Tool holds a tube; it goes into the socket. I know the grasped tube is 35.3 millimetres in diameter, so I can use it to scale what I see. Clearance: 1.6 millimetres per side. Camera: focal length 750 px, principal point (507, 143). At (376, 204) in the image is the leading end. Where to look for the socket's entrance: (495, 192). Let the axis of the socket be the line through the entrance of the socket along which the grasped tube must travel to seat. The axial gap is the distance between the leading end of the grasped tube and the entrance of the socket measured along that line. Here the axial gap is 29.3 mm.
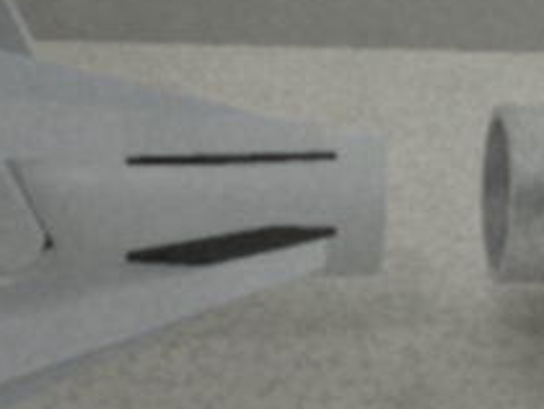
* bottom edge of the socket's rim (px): (493, 269)
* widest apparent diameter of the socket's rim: 153 px
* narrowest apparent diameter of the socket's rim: 27 px
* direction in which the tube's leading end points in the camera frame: [0.95, 0.05, 0.30]
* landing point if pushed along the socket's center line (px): (493, 205)
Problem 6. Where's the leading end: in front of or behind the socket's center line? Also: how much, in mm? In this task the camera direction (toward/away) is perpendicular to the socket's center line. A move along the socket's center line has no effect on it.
Can't tell exactly from this view: probably between 3.0 mm in front and 12.0 mm behind. A closer look or another angle would help.
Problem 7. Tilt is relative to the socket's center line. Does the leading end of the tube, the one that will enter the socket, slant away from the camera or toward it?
away
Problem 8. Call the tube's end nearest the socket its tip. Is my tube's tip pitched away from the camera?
Yes.
